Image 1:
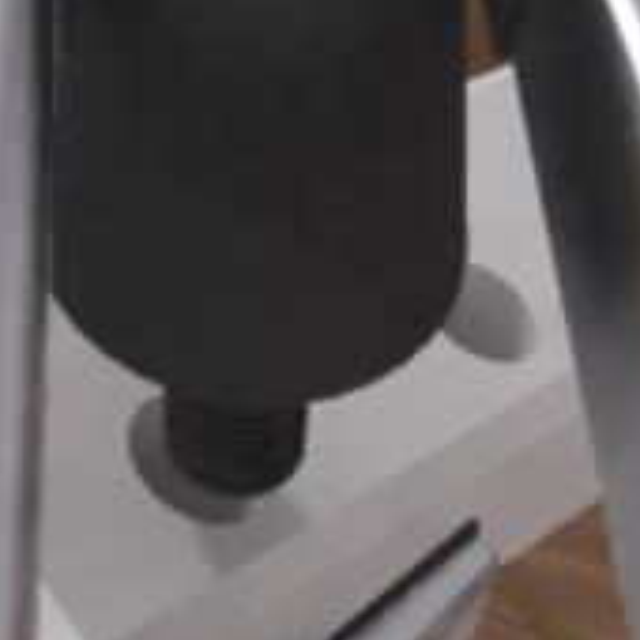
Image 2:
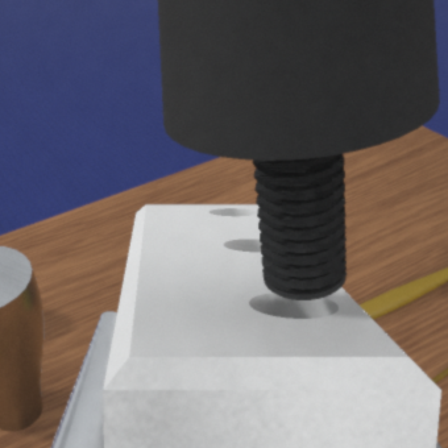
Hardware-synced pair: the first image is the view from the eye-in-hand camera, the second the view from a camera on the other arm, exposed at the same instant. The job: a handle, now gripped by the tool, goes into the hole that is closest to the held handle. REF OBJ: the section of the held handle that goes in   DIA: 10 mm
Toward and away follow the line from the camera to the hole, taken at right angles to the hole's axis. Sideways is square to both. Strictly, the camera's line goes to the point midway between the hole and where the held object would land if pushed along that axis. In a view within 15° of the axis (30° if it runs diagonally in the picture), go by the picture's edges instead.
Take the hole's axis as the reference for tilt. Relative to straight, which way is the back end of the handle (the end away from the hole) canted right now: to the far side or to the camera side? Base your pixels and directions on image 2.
Camera side

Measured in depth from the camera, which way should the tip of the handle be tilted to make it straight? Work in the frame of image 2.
Toward the camera

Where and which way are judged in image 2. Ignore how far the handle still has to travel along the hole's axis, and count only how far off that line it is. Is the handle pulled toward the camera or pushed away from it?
pushed

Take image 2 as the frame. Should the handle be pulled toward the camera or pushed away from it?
pulled

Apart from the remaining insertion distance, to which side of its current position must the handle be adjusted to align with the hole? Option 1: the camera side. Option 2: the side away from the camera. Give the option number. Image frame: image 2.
1

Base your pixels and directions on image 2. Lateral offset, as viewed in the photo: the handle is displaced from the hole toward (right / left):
Right

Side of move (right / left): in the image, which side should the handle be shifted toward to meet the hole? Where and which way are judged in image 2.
Left

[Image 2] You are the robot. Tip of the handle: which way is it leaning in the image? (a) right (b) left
a

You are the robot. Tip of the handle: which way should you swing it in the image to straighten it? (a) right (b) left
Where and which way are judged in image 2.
b

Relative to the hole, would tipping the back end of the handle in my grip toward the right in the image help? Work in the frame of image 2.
Yes
